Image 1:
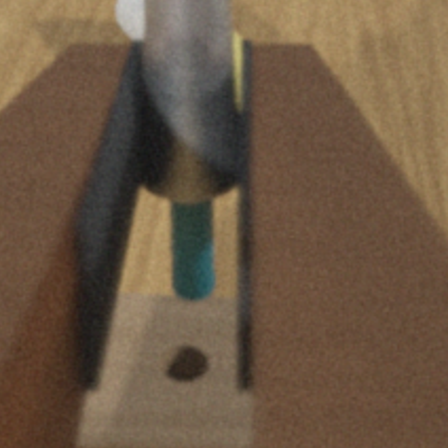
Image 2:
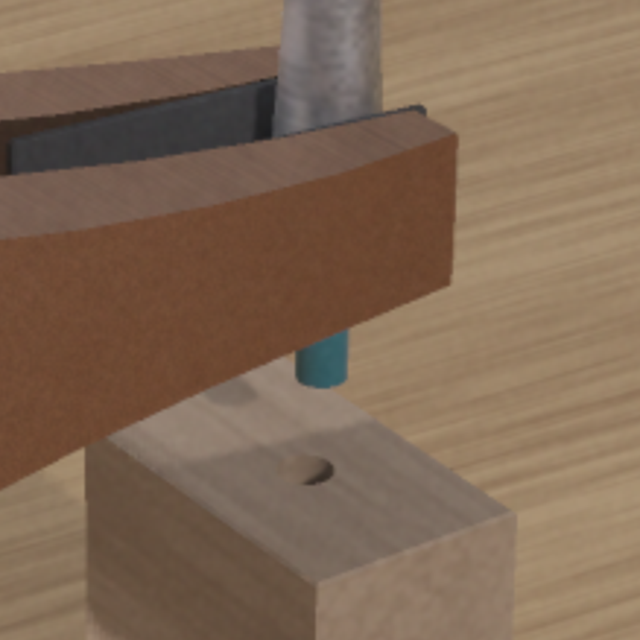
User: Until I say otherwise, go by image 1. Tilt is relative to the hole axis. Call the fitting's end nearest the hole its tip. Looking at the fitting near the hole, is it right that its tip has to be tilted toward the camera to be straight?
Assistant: No
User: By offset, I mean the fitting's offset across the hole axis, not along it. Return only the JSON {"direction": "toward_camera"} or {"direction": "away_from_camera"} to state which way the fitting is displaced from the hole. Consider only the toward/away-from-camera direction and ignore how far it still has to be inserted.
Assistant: {"direction": "away_from_camera"}
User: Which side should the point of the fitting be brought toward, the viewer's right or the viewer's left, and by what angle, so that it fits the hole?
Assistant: The viewer's left, 4°
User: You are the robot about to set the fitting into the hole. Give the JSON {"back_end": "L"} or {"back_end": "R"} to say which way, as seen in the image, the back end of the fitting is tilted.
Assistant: {"back_end": "L"}
